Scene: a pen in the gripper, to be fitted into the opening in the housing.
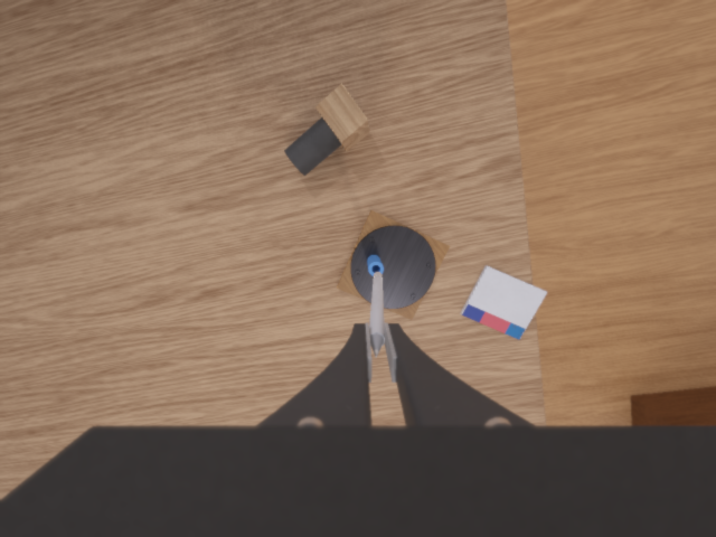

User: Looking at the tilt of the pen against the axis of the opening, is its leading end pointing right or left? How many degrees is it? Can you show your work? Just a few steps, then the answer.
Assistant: Leading end at (377, 275)
50 mm back along its center line: (377, 293)
If it were straight, that would be at (383, 293)
The difference has a component of 5.4 px left
At about 1.49 px/mm, that's 5.4 / 1.49 = 3.6 mm
Its rear end leans asin(3.6 / 50) = 4° that way, so its leading end points right
Final answer: Right, 4°
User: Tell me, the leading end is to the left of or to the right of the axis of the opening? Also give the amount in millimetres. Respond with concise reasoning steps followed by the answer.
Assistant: Leading end at (377, 275), opening at (376, 269)
Gap along the axis ≈ 24.7 mm
Pushed straight in, it lands at (376, 269)
Its miss has a component of 0.1 px right
Scale that way ≈ 1.08 px/mm
Offset = 0.1 / 1.08 = 0.1 mm
Final answer: Right, 0.1 mm
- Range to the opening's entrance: 26.4 cm
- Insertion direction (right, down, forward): [0.00, -0.21, 0.98]
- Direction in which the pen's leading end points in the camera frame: [0.07, -0.21, 0.98]
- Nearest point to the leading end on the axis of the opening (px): (377, 275)
